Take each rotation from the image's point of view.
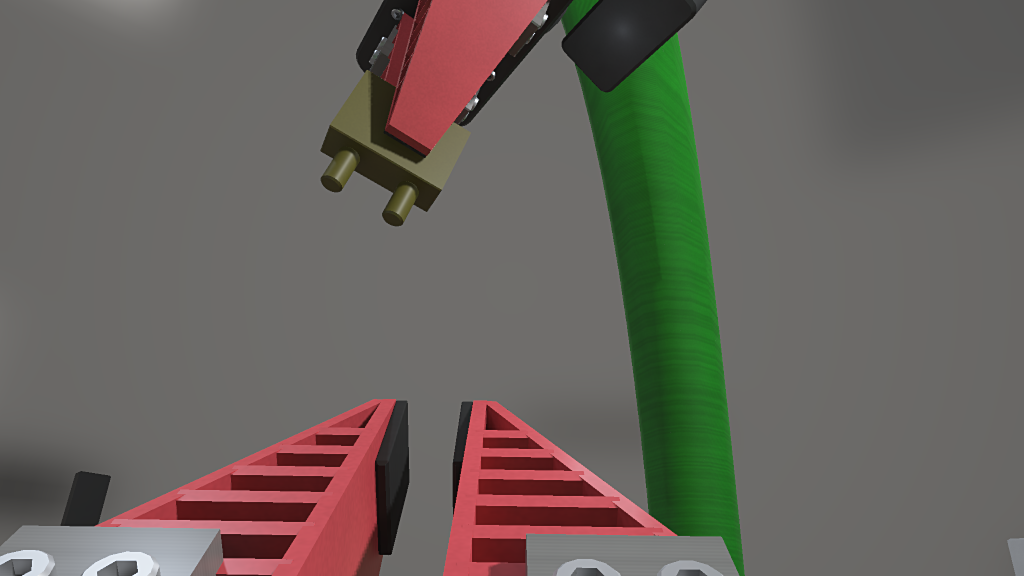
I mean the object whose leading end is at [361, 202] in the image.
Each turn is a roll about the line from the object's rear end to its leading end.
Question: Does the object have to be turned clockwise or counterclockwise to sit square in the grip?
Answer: clockwise
